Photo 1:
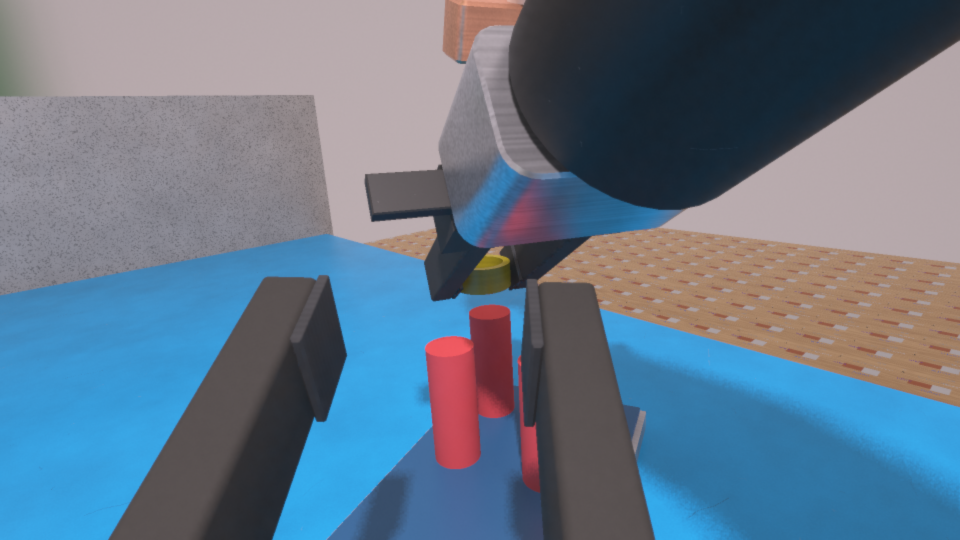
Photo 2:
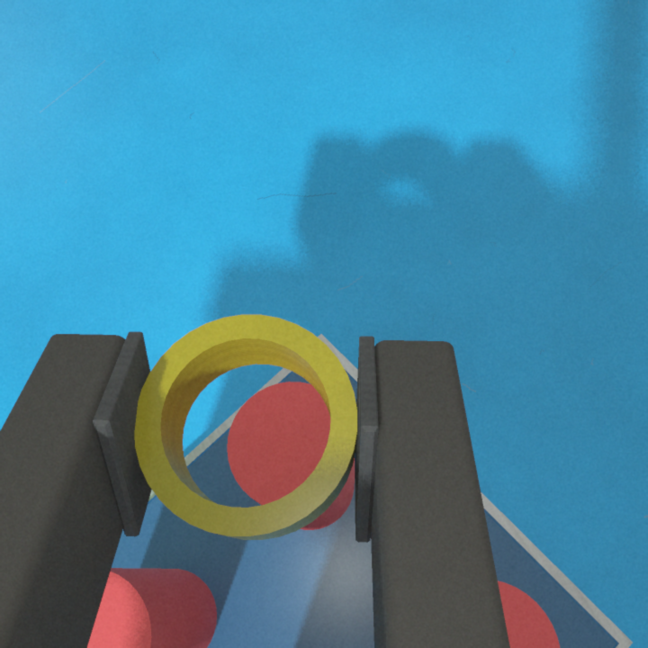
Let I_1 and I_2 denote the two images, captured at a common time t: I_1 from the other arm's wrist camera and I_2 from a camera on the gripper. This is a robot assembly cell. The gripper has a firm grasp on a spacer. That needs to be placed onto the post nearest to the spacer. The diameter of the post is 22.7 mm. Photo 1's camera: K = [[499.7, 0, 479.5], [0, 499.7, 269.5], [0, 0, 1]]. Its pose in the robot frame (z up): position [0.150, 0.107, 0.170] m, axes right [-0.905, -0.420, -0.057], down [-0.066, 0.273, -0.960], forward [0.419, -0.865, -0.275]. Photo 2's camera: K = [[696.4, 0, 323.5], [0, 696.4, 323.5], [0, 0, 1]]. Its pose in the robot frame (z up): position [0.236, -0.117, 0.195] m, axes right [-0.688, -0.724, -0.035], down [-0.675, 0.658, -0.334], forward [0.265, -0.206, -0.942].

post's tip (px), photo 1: (489, 311)
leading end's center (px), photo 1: (482, 285)
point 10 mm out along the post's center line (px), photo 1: (488, 294)
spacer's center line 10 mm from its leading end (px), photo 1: (481, 267)
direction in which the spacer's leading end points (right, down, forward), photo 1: [0.06, 0.96, 0.28]
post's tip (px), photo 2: (291, 444)
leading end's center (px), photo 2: (257, 436)
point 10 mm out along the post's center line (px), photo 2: (286, 433)
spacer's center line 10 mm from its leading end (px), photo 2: (248, 424)
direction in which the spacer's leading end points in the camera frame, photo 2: [0.04, 0.33, 0.94]
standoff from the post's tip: 1.6 cm
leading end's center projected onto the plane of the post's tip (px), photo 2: (269, 453)
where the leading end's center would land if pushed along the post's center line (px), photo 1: (483, 314)
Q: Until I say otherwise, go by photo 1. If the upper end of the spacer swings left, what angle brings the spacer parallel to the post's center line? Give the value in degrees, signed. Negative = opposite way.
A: 0
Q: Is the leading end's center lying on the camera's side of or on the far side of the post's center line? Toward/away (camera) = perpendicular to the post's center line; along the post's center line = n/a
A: camera's side
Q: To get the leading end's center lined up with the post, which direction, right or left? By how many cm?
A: right, 0.3 cm
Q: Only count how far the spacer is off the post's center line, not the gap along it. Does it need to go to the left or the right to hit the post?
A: right
